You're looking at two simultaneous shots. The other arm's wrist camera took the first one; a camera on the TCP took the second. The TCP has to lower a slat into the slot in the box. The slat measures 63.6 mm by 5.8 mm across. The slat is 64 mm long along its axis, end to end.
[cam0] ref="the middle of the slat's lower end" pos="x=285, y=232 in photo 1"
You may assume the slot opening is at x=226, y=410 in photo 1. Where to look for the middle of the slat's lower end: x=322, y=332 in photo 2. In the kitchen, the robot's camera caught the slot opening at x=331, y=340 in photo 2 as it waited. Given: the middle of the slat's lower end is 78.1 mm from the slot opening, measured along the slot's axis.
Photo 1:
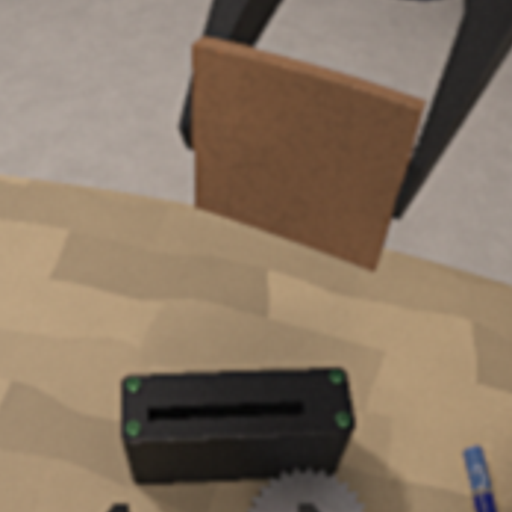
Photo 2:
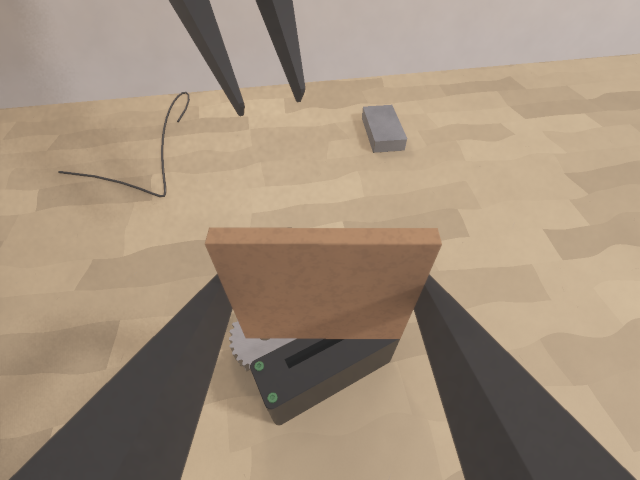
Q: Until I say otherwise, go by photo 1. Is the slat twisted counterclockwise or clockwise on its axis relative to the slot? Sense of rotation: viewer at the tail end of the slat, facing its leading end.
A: clockwise
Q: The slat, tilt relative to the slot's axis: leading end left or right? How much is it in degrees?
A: 0.0°
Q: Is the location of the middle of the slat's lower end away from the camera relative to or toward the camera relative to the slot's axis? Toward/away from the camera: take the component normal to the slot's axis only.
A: away
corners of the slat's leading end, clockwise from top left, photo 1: x=202, y=198, x=379, y=261, x=374, y=273, x=194, y=208
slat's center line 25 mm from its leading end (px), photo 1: x=293, y=175
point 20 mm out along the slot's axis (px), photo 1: x=227, y=385
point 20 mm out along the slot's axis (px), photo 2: x=332, y=327
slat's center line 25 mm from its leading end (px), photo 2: x=322, y=303
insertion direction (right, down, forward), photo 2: [0.01, 0.62, 0.78]
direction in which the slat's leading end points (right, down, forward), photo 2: [0.01, 0.62, 0.78]
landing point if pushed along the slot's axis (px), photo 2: x=322, y=386
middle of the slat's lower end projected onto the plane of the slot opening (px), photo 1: x=267, y=362
